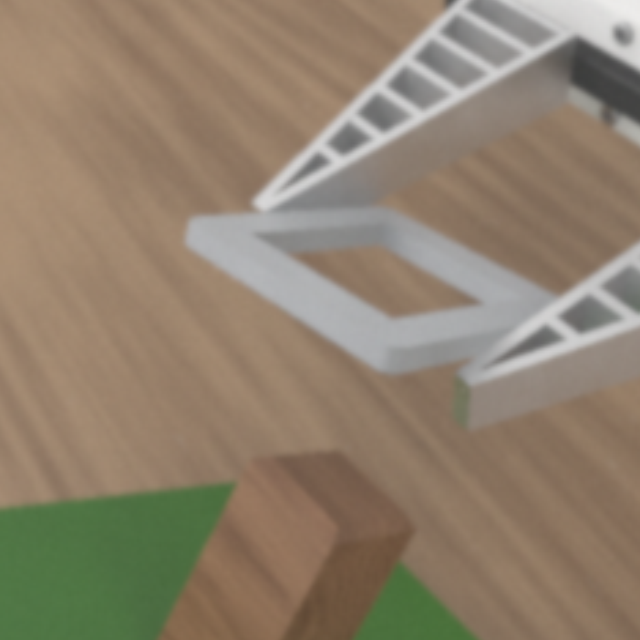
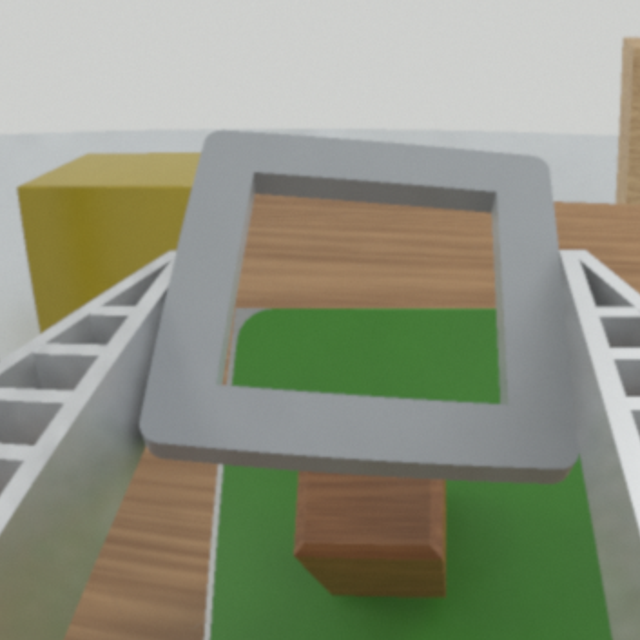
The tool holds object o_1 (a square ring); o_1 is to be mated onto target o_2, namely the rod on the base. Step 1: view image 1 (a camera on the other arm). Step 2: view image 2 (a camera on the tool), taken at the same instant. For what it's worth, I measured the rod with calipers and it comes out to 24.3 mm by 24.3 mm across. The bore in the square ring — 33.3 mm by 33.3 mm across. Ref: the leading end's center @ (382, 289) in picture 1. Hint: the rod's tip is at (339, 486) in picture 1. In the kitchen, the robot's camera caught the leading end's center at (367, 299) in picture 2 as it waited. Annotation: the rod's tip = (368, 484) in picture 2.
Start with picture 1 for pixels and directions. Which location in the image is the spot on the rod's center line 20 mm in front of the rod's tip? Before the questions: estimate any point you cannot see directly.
(387, 398)
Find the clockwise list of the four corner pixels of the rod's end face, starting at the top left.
(268, 456), (340, 449), (408, 515), (338, 527)
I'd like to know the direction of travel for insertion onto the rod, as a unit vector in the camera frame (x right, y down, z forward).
[-0.44, 0.84, 0.31]
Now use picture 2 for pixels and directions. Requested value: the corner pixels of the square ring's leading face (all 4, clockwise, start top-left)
(209, 150), (541, 178), (571, 485), (142, 458)
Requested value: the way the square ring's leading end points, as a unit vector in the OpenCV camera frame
[-0.14, 0.60, 0.78]
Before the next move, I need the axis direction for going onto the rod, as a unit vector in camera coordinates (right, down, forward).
[0.00, 0.48, 0.88]
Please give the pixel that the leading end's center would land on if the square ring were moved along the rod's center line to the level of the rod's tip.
(389, 409)
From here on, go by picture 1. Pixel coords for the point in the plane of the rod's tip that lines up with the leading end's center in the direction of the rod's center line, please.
(281, 481)
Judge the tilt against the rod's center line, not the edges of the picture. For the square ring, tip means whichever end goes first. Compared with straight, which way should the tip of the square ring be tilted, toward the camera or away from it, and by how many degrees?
Toward the camera, 3°
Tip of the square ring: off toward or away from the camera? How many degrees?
Away, 3°
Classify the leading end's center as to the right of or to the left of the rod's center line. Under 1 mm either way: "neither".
Left
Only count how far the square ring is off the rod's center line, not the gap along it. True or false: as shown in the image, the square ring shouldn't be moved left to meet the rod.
True
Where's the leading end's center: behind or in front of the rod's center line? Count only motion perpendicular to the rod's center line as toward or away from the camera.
In front
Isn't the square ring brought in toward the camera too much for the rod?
Yes
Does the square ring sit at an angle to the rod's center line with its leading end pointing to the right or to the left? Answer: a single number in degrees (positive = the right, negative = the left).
12
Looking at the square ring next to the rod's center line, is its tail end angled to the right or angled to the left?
Left
